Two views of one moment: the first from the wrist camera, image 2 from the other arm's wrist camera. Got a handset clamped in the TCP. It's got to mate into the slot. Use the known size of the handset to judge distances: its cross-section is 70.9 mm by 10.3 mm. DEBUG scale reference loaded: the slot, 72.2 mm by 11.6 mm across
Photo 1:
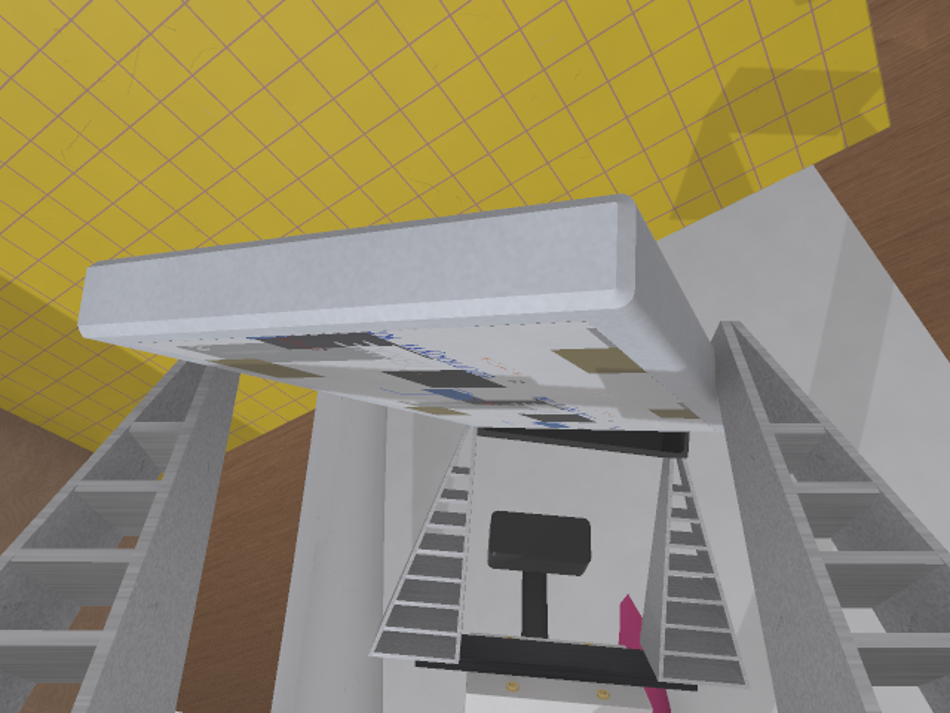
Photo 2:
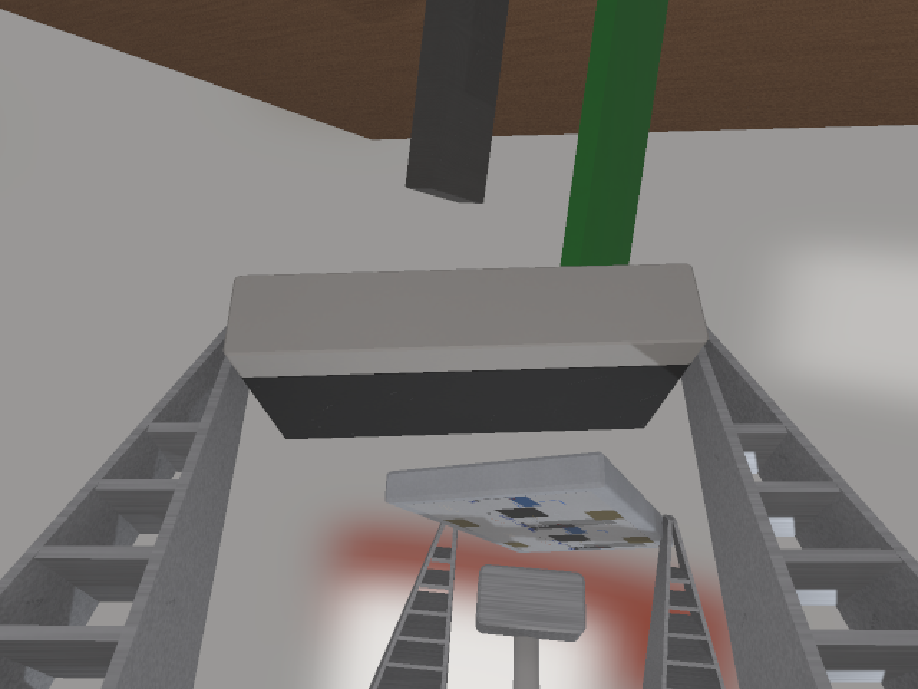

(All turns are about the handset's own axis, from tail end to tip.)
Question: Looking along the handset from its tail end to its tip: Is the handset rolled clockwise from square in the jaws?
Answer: Yes
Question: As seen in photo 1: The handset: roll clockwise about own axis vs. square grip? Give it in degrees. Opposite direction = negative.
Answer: 3.6
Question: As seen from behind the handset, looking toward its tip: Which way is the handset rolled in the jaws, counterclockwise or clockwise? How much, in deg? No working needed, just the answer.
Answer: 3.6° clockwise
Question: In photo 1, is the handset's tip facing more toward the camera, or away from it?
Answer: Away
